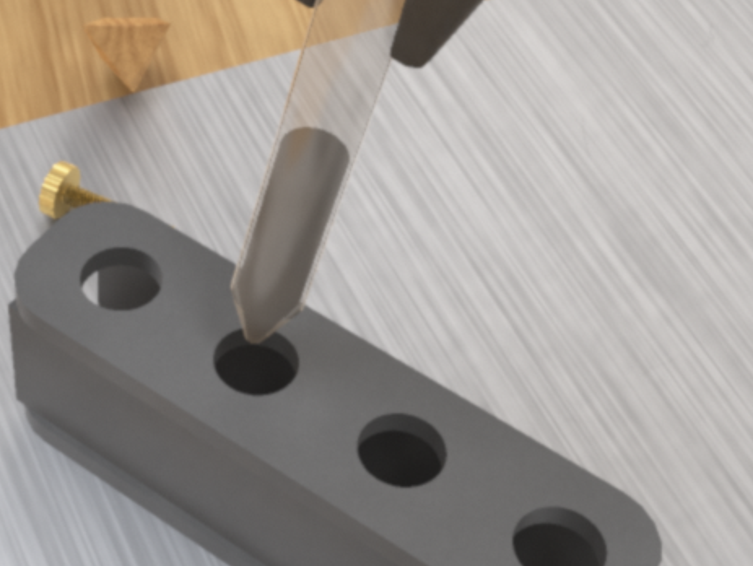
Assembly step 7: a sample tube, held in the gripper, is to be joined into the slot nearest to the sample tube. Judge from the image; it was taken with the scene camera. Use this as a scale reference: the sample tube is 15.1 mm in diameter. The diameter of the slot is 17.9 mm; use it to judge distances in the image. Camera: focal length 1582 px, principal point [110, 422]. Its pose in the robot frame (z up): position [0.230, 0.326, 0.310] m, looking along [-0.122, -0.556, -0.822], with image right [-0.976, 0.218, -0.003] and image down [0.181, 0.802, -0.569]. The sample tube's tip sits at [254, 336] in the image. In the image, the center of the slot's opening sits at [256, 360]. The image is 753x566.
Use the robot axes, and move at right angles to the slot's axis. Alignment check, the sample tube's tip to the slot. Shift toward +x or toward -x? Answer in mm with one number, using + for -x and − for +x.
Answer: 0.5
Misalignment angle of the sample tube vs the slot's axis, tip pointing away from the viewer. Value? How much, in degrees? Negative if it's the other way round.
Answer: -4
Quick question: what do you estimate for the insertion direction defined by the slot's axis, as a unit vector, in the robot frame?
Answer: [0.00, 0.00, -1.00]
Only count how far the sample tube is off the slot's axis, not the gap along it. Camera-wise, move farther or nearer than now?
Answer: Nearer
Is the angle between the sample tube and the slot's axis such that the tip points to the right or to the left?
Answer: Left
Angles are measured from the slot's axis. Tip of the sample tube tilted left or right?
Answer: Left
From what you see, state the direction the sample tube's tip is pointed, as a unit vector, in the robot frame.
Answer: [0.15, 0.01, -0.99]
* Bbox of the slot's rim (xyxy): [212, 326, 299, 395]
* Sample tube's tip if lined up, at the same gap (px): [258, 341]
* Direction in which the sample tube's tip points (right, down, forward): [-0.14, 0.60, 0.79]
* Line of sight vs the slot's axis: 37 degrees
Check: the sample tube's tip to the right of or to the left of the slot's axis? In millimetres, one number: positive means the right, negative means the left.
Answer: -1.0
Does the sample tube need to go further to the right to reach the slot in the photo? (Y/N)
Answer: Y
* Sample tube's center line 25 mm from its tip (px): [281, 253]
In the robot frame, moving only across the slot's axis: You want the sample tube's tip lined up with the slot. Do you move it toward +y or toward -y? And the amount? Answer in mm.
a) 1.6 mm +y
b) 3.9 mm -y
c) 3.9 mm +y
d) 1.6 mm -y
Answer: a
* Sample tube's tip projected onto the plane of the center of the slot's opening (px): [251, 355]
